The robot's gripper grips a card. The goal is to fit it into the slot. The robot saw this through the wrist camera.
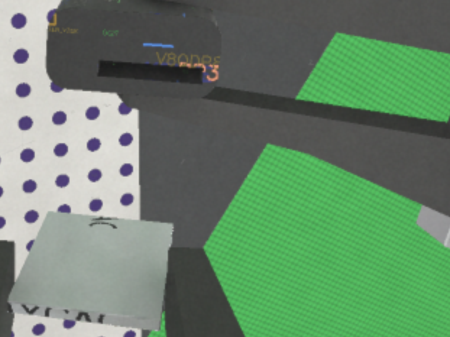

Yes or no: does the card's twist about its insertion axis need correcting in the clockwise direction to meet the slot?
Yes

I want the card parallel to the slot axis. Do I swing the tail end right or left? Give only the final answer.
right

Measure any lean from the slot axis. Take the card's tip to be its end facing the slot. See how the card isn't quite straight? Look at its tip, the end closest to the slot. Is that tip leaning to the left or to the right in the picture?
Right

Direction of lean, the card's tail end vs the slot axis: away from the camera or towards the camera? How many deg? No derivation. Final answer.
1 degree away

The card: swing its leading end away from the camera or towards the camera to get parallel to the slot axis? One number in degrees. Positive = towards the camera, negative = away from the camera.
-1

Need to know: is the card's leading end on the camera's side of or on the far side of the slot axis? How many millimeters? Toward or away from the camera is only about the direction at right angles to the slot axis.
14.9 mm to the far side

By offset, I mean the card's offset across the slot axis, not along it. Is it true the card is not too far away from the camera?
No

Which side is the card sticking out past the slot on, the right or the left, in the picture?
left

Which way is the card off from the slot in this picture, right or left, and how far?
Left, 6.6 mm

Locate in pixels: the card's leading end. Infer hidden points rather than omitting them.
[109, 221]

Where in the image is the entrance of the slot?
[150, 72]

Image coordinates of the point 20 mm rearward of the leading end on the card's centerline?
[93, 276]

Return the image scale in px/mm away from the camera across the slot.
3.9

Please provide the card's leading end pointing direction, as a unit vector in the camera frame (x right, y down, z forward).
[0.19, -0.29, 0.94]

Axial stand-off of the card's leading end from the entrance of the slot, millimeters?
53.6 mm

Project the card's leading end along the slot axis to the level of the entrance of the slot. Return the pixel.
[120, 126]
